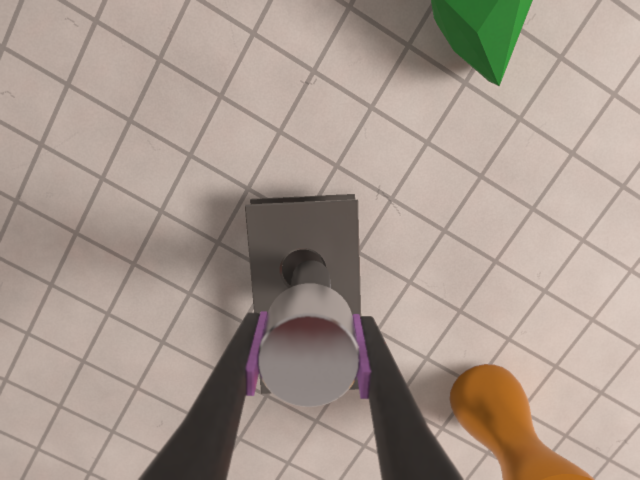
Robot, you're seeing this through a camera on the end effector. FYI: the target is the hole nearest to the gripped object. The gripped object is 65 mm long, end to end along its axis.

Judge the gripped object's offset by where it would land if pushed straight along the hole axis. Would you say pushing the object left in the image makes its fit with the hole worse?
No
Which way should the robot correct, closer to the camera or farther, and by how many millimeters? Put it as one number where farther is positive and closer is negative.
-1.6 mm
